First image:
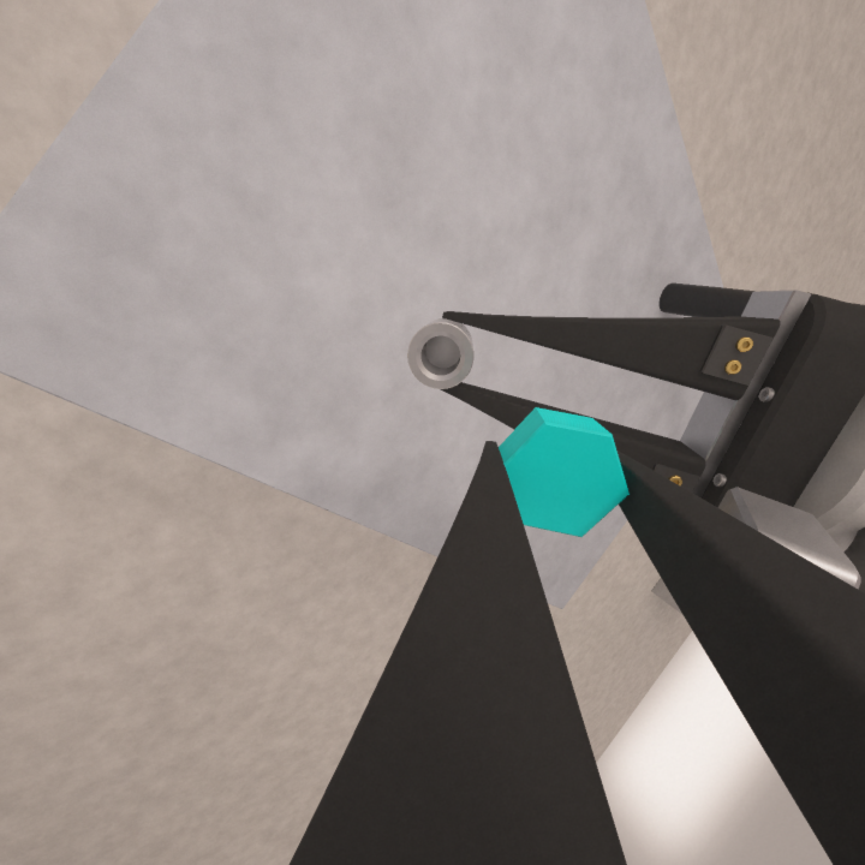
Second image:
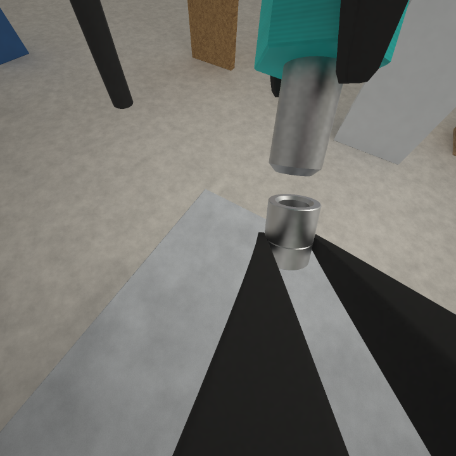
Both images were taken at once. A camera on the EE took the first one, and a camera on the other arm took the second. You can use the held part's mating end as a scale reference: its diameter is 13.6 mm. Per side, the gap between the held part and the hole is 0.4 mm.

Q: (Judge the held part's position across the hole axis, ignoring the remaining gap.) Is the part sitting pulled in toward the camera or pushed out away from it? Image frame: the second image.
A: Pulled in toward the camera, 39.9 mm.
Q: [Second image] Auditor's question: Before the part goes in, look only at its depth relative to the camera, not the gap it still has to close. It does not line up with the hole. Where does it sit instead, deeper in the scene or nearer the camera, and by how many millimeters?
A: Nearer the camera, 39.9 mm
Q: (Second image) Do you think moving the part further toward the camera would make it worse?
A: Yes
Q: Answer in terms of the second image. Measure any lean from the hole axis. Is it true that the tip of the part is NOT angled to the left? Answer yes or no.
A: no
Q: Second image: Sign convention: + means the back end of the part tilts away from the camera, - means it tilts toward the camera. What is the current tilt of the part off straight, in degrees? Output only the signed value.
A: +4.0
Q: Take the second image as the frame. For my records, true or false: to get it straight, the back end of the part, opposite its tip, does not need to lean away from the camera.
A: True
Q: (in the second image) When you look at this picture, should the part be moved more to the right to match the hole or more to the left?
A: right
